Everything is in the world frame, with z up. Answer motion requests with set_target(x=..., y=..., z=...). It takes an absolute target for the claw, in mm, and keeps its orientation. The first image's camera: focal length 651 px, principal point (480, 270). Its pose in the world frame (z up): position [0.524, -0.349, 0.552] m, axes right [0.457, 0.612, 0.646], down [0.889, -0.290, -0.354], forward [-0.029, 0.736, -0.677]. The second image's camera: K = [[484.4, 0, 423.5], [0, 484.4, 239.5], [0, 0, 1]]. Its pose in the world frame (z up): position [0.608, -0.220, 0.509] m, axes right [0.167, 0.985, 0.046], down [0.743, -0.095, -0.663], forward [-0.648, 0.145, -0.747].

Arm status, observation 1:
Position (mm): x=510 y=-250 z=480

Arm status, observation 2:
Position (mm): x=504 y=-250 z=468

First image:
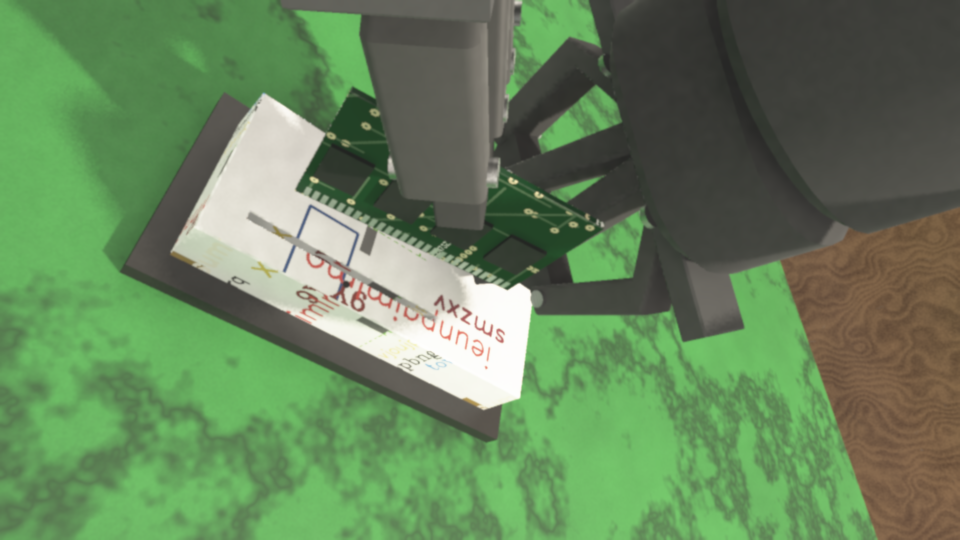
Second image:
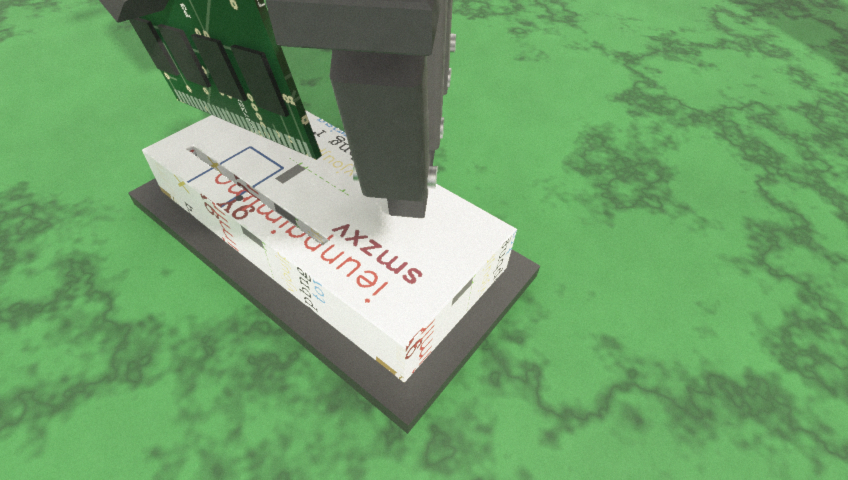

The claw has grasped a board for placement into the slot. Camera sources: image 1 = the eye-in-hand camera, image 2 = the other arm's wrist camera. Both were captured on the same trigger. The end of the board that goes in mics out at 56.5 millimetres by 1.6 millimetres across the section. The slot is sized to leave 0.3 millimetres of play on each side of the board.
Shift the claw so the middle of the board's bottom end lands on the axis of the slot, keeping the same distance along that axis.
set_target(x=502, y=-252, z=468)
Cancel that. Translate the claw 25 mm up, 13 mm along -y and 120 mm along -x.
set_target(x=384, y=-263, z=493)
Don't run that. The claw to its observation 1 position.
set_target(x=510, y=-250, z=480)
